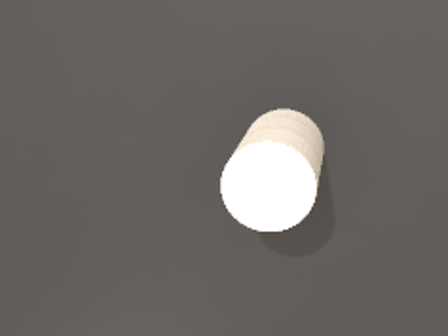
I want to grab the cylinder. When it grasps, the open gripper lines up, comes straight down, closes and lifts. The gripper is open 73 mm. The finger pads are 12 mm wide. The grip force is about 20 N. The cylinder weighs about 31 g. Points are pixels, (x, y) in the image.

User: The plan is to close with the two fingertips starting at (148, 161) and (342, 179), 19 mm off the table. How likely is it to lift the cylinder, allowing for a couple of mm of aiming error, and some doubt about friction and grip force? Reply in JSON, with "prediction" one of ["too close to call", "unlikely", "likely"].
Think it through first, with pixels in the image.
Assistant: Way in: clear.
The fingers overlap it by 24 mm from their tips.
Width at the pads: 31 mm
Once gripped, the pads press on it head-on.
Weight: about 31 g
Center of mass: (277, 165), 4 mm horizontally from the middle of where it's gripped
The pads can hold that.
Answer: {"prediction": "likely"}
